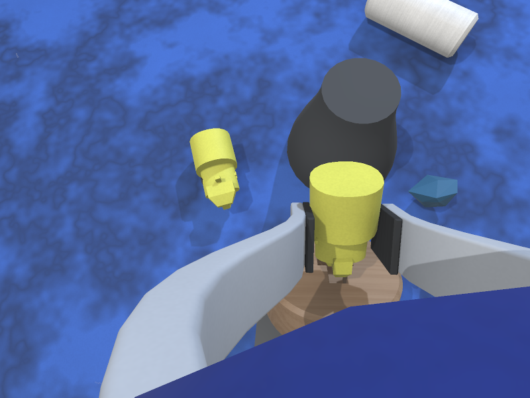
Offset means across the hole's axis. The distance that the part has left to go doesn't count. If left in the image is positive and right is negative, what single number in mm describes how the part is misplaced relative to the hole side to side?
-1 mm
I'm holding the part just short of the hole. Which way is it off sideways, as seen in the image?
Right.
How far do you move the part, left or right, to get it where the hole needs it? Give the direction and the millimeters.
1 mm left
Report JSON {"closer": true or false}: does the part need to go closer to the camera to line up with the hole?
{"closer": false}
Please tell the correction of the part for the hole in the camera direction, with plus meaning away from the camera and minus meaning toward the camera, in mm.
+6 mm
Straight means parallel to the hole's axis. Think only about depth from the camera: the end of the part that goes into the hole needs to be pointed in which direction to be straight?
Toward the camera
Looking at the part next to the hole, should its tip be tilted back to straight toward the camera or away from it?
Its tip should be tilted back toward the camera.
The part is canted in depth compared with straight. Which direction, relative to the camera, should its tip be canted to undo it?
Toward the camera
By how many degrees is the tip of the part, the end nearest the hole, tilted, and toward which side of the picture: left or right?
2° to the right
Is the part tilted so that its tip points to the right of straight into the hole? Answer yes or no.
yes
